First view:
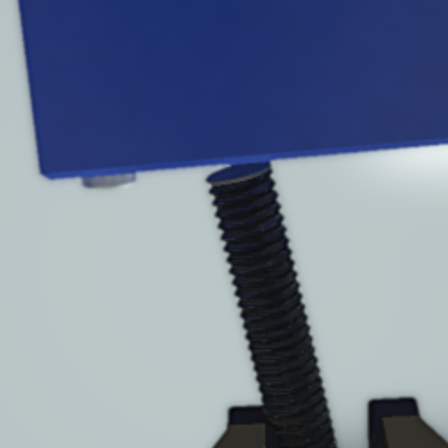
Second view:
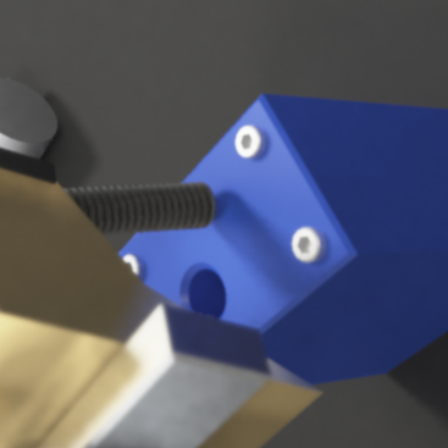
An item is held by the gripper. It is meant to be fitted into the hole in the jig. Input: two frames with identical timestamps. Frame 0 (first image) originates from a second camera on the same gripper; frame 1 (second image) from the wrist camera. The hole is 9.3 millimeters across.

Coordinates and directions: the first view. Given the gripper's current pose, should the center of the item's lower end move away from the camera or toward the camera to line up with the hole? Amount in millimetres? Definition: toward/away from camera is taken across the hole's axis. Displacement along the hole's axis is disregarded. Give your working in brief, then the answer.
The first view: tip at (237,169), hole at (359,140)
The second view: tip at (203,205), hole at (202,296)
Let g be the gap along the axis, d the offset away from the first view's camera, and s the offset to the right in the first view
s ≈ -12.9 mm
In the first view it looks 2.2 mm out along the axis: 0.99 g - 0.1 d - 0.01 s = 2.2
In the second view it looks -14.9 mm across the axis (down is positive): -0.83 d + 0.56 s = -14.9
Solving: g = 3.0 mm, d = 9.2 mm
Answer: 9.2 mm toward
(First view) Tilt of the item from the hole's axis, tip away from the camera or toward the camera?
toward
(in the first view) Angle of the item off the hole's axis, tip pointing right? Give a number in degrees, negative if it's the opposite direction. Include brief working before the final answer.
Tip at (237,169)
30 mm back along its center line: (296,410)
If it were straight, that would be at (258,423)
The difference has a component of 38.6 px right
At about 8.46 px/mm, that's 38.6 / 8.46 = 4.6 mm
Its tail end leans asin(4.6 / 30) = 9° that way, so its tip points left
Answer: -9
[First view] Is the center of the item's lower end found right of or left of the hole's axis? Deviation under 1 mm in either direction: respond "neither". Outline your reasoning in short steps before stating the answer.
Tip at (237,169), hole at (359,140)
Gap along the axis ≈ 3.1 mm
Pushed straight in, it lands at (235,141)
Its miss has a component of 123.7 px left
Scale that way ≈ 9.57 px/mm
Offset = 123.7 / 9.57 = 12.9 mm
Answer: left
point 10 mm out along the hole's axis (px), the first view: (364,238)
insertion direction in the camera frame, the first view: [-0.08, -0.97, -0.22]
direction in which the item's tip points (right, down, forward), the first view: [-0.24, -0.93, -0.27]
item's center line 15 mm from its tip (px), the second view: (123,209)
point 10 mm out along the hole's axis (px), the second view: (157,299)
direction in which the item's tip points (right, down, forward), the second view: [0.92, -0.05, 0.40]
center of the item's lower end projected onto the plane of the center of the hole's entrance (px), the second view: (216,205)
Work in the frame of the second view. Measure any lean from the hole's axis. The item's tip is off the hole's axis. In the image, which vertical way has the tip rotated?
Up
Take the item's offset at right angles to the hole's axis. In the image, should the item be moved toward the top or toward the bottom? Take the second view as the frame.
Bottom
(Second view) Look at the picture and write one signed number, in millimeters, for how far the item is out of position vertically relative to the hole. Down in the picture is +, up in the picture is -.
-15.3 mm
